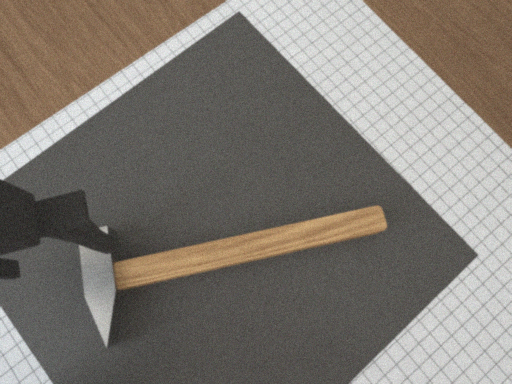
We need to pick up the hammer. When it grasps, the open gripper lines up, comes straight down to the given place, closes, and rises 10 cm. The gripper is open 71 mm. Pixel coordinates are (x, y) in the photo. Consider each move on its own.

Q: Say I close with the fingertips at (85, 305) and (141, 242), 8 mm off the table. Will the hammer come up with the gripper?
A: Yes.

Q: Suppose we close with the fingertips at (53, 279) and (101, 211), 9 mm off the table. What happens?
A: It slips out as the fingers close.

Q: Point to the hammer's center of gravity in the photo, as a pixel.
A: (124, 271)

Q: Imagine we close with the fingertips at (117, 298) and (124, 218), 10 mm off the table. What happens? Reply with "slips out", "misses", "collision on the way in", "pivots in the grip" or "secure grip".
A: collision on the way in

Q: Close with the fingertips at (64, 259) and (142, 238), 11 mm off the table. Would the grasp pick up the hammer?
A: Yes

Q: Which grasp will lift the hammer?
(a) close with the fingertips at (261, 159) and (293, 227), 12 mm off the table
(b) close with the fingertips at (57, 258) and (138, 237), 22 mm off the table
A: (b)

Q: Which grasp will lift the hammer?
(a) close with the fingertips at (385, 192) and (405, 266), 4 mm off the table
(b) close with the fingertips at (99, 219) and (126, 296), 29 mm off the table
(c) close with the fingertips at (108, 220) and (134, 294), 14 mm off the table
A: (c)

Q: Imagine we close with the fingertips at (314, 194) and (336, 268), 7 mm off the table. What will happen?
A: It swings in the fingers, since they grip too far from its center of mass.

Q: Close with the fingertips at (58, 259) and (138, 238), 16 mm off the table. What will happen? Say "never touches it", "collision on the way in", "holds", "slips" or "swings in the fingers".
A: holds
